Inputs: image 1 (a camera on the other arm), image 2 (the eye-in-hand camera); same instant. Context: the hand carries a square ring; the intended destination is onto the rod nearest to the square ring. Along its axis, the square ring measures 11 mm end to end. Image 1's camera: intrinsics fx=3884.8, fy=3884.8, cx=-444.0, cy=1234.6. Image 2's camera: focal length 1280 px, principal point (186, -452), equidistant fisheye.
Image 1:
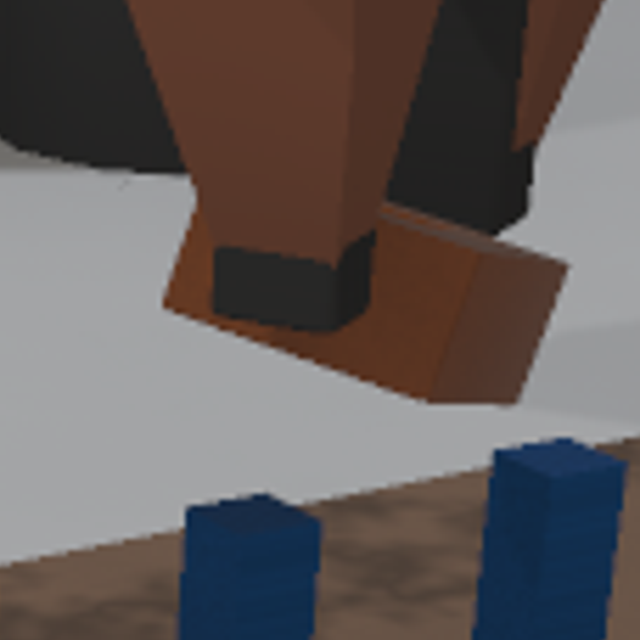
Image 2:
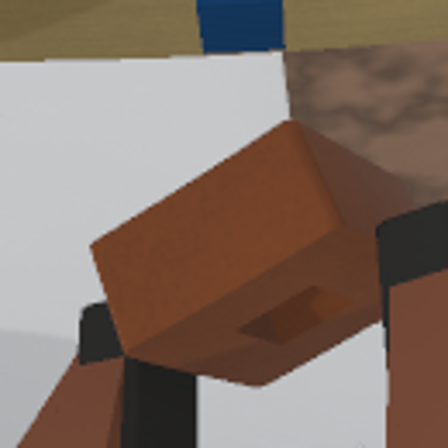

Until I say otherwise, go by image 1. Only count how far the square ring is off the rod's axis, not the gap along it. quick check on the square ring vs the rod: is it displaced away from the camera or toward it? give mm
toward the camera, 7.0 mm
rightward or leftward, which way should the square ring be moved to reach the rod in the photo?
leftward
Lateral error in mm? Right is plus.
5.6 mm
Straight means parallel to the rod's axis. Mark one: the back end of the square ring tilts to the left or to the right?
right
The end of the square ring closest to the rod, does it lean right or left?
It leans left.
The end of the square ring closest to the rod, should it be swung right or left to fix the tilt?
It should be swung right.
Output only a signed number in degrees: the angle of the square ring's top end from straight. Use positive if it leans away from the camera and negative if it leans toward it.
11
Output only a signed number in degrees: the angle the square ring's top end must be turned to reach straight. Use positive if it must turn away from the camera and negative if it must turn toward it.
-11
